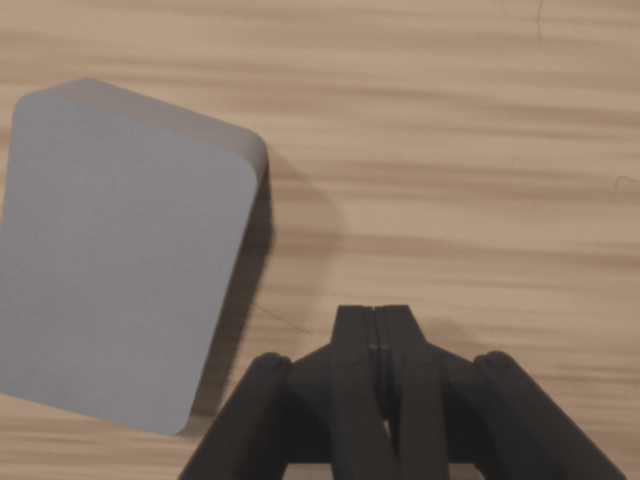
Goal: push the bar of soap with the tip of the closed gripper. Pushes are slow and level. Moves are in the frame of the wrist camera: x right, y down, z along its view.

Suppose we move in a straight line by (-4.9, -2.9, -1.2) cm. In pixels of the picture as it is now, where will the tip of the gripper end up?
(163, 222)

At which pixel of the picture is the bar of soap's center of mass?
(127, 264)

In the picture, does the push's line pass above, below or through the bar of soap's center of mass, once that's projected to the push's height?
Above it

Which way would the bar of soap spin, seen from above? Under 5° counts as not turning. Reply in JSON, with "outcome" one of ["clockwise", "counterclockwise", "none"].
{"outcome": "counterclockwise"}

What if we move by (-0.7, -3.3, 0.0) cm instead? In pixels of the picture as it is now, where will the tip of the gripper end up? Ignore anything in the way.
(343, 210)

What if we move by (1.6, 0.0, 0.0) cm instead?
(435, 341)

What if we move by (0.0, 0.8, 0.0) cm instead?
(372, 372)
